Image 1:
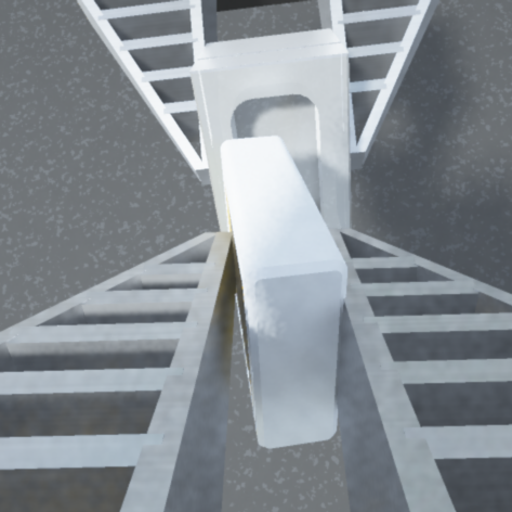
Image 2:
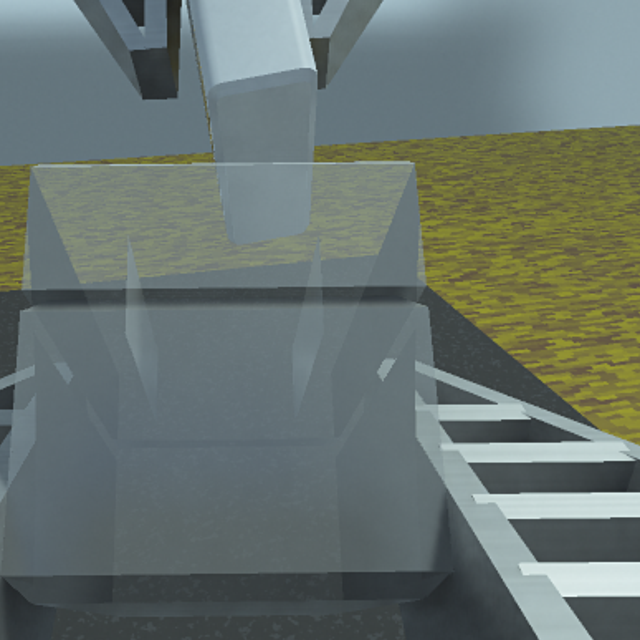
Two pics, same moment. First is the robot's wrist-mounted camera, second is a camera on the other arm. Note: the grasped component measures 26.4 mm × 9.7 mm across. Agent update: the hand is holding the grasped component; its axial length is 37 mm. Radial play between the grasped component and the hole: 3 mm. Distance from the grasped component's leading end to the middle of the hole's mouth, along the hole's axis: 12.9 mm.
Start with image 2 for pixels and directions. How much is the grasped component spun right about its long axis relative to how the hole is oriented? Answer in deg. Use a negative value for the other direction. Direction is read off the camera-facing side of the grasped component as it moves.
-4
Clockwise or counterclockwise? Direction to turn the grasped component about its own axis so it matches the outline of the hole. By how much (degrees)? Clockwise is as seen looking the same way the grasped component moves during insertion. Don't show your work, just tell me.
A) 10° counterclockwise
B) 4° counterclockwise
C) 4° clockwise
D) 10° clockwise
B
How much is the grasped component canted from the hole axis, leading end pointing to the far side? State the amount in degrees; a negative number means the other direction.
-1
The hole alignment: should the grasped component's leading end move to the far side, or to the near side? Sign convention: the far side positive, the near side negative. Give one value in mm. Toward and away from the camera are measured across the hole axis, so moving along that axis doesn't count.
0.6
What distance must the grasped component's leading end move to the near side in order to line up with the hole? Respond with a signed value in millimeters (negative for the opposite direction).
-0.6
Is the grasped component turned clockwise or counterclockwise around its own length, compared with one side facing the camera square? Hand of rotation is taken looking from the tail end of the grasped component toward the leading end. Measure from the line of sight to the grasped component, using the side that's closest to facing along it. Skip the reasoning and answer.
Counterclockwise
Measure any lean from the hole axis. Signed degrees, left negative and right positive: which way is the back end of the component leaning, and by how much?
-8°
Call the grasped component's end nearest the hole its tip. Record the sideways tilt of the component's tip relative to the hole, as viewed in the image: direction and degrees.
Right, 8°
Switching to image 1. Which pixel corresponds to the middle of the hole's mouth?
(281, 183)
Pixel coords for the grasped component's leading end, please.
(255, 213)
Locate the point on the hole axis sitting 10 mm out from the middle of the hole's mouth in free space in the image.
(282, 207)
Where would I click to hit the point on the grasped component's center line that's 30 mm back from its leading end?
(287, 330)
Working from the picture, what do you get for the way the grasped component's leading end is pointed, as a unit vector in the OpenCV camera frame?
[-0.15, -0.56, 0.82]
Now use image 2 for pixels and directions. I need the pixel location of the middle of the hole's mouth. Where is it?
(224, 296)
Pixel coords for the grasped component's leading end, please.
(267, 176)
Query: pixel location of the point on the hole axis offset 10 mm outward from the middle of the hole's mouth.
(223, 206)
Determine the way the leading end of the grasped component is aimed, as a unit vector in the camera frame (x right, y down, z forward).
[0.15, 0.94, -0.29]
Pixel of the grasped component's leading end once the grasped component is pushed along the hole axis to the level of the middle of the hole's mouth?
(270, 292)
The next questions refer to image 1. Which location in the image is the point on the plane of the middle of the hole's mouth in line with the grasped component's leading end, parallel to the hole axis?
(257, 182)
